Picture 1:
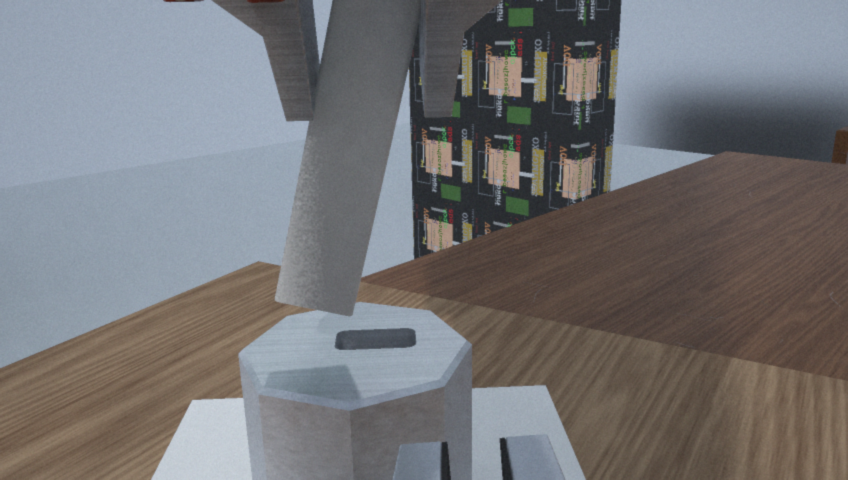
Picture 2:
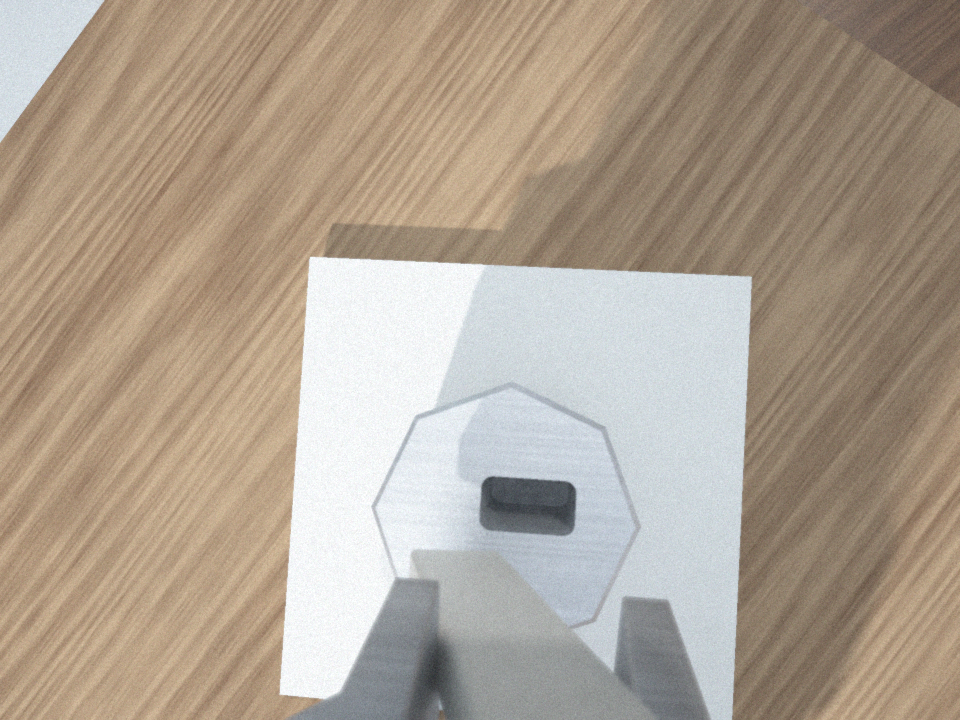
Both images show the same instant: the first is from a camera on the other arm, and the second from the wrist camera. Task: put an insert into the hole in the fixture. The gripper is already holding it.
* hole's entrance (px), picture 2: [527, 506]
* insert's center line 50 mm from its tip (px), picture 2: [509, 665]
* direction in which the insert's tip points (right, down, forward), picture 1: [-0.23, 0.94, 0.26]
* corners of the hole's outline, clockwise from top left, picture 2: [481, 475], [577, 481], [574, 537], [478, 529]
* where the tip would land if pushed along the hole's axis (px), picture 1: [319, 362]
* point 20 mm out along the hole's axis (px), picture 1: [372, 265]
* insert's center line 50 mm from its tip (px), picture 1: [359, 90]
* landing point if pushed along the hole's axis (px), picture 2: [463, 556]
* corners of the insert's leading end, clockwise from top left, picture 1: [279, 287], [354, 302], [352, 317], [273, 301]
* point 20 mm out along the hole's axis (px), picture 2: [525, 522]
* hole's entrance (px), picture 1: [375, 338]

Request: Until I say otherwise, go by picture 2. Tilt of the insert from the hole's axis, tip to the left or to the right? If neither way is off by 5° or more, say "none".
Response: left

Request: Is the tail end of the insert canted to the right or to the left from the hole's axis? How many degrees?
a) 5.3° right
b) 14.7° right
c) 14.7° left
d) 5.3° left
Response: b

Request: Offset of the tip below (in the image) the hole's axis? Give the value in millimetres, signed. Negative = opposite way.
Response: 11.1
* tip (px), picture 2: [455, 574]
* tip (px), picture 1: [315, 301]

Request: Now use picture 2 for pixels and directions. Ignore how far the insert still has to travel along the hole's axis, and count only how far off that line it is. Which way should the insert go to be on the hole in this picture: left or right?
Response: right
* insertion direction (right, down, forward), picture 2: [0.08, 0.05, 1.00]

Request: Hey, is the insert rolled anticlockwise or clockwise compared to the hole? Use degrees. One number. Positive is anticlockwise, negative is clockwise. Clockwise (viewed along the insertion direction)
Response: -0.1
